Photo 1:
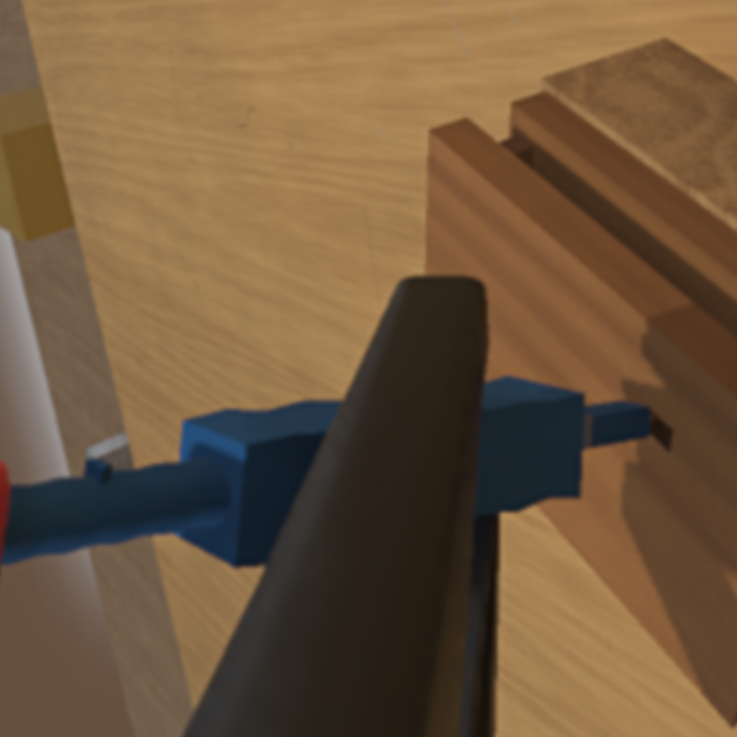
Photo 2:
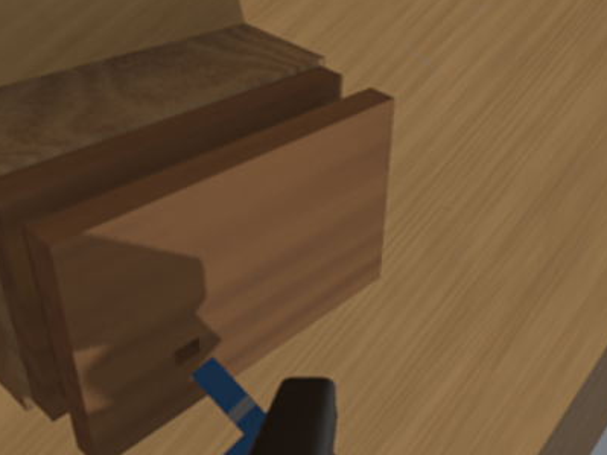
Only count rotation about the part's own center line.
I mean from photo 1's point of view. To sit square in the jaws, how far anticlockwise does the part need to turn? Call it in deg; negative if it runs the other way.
-28

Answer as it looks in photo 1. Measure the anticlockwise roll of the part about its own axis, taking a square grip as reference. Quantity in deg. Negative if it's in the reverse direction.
28

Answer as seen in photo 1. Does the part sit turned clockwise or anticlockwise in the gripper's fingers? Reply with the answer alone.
Anticlockwise

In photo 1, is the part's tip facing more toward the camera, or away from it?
Away
